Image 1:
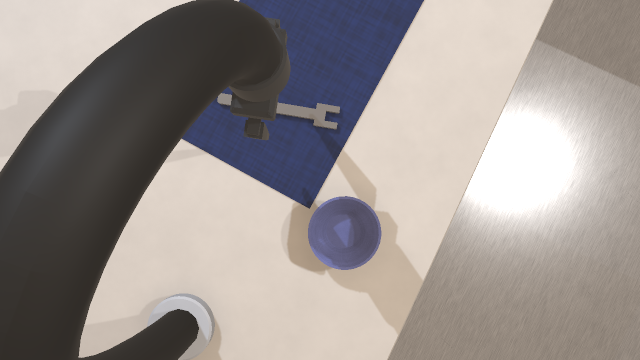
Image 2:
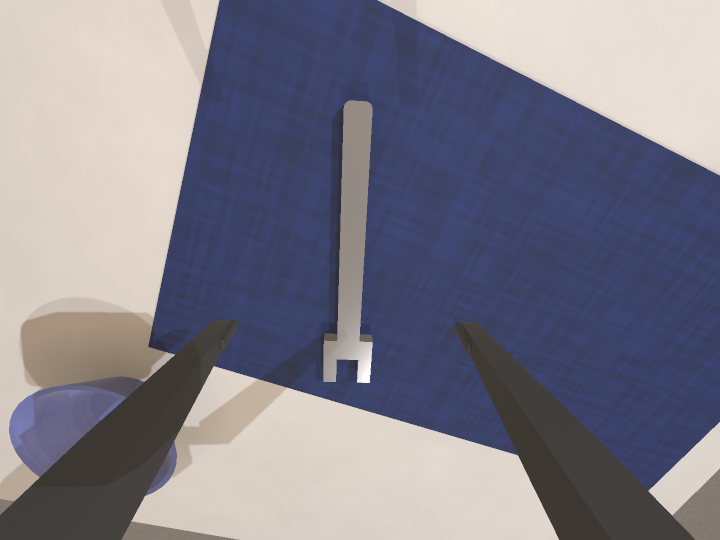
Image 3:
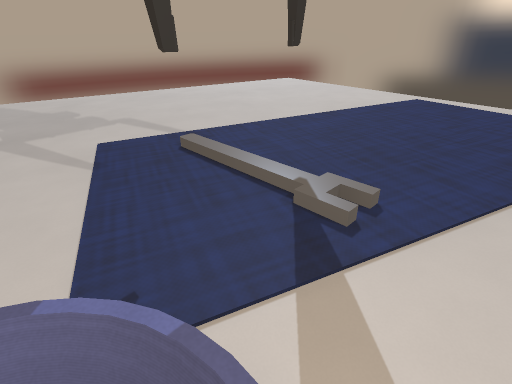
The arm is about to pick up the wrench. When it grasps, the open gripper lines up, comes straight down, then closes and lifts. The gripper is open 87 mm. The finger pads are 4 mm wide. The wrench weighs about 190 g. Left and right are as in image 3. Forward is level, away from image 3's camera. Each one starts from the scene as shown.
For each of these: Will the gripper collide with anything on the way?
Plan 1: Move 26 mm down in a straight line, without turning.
No.
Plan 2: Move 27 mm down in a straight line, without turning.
No.
